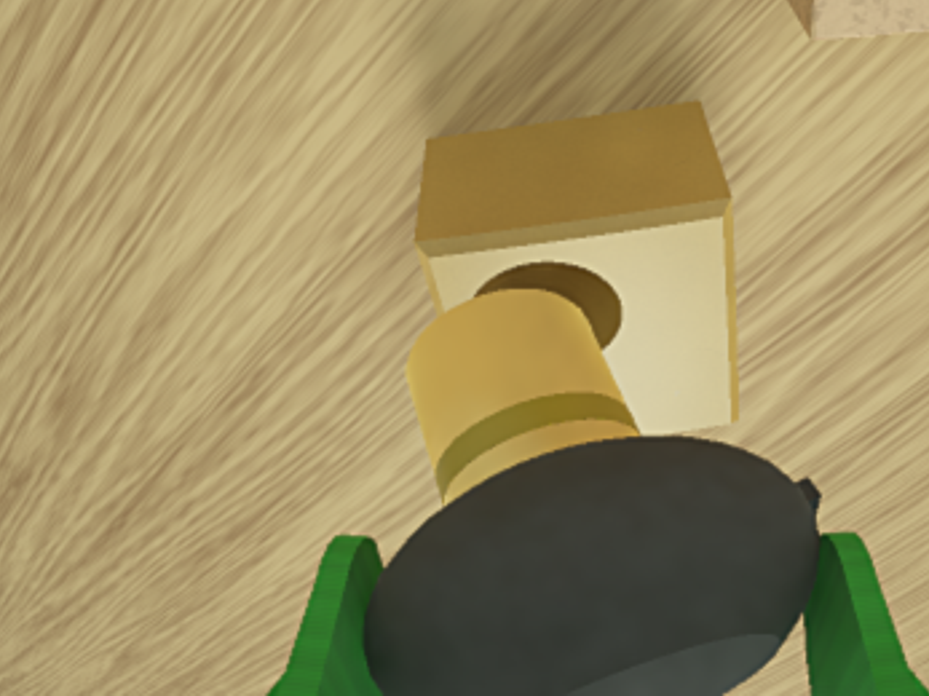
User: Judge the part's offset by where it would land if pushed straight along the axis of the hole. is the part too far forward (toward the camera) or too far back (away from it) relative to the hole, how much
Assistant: too far forward, 18.2 mm
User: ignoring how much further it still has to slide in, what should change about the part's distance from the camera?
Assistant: make it farther
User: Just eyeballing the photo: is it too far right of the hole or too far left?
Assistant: It's too far left.
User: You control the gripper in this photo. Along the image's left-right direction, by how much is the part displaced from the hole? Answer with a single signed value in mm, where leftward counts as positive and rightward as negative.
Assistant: +7.1 mm
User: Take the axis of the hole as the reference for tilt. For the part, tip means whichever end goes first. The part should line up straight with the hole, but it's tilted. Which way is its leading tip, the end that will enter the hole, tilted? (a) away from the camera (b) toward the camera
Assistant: b
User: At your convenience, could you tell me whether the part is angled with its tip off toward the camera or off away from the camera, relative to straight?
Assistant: Toward
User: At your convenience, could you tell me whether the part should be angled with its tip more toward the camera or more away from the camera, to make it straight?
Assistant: Away
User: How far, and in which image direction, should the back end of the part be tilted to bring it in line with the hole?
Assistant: 16° to the left
